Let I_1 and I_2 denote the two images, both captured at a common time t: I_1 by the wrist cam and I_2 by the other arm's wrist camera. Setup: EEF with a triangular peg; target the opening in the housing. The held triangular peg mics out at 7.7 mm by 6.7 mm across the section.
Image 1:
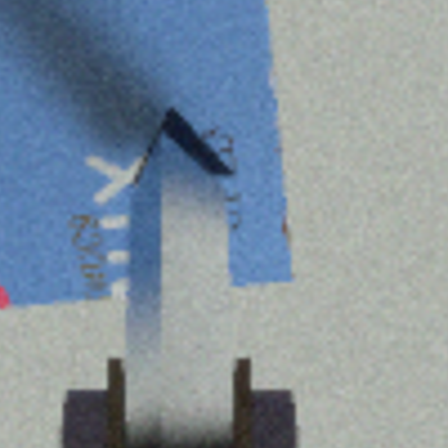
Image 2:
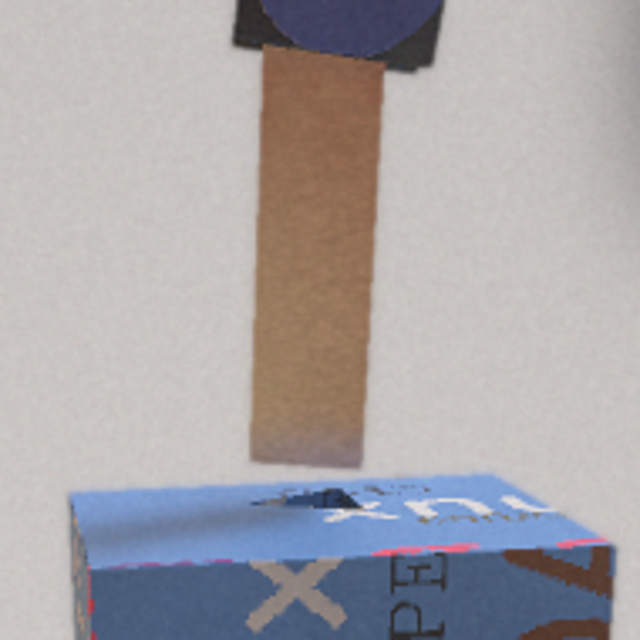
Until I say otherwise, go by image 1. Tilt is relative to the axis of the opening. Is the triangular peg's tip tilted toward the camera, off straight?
Yes.

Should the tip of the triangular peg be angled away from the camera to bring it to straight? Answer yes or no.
yes

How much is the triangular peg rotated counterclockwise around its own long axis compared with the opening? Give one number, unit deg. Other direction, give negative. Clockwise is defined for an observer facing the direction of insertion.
4

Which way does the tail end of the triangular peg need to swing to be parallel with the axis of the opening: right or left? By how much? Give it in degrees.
0 degrees
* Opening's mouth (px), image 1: (179, 156)
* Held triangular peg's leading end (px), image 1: (171, 174)
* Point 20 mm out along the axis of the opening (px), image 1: (180, 330)
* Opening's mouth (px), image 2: (316, 500)
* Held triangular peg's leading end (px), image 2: (314, 462)
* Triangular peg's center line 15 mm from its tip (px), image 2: (325, 221)
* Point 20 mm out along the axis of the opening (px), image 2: (319, 181)
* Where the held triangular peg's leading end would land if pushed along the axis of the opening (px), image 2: (314, 502)
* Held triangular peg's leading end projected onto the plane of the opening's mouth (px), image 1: (171, 154)

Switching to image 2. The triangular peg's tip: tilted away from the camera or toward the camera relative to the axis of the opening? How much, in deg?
0 degrees

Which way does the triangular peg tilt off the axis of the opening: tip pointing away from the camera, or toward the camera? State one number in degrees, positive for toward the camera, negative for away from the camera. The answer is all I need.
0
